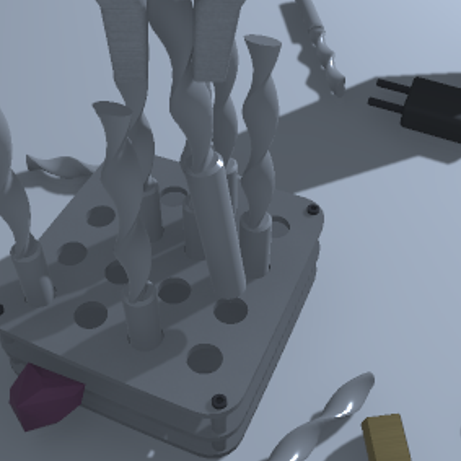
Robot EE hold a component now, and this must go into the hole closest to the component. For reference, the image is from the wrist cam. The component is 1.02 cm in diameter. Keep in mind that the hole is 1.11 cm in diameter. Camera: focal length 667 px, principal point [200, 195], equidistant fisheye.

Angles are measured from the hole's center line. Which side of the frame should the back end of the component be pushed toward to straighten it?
Right
